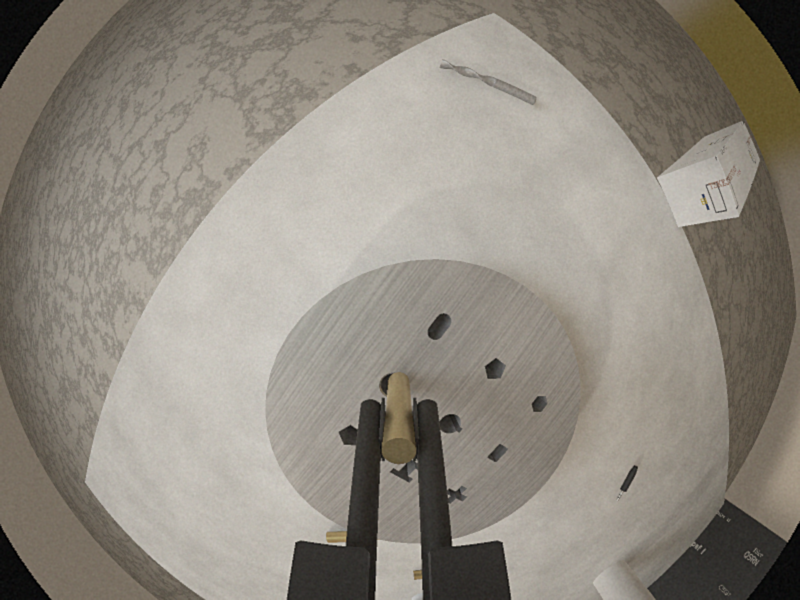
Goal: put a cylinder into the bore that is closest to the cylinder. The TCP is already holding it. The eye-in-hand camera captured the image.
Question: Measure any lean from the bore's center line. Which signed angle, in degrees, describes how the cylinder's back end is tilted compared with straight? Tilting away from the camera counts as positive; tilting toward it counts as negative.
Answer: +2°

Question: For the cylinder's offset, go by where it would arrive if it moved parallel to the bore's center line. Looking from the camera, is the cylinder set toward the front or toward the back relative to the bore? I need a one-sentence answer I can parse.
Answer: It is set toward the front.

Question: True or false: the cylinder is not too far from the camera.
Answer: True

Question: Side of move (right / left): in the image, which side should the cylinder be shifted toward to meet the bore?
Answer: Left

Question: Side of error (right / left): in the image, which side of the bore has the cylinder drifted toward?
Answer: Right

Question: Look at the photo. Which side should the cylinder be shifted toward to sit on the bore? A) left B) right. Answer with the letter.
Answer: A

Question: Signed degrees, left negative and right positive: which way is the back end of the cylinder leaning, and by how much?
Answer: -2°

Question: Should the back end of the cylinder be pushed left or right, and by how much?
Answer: Right, 2°
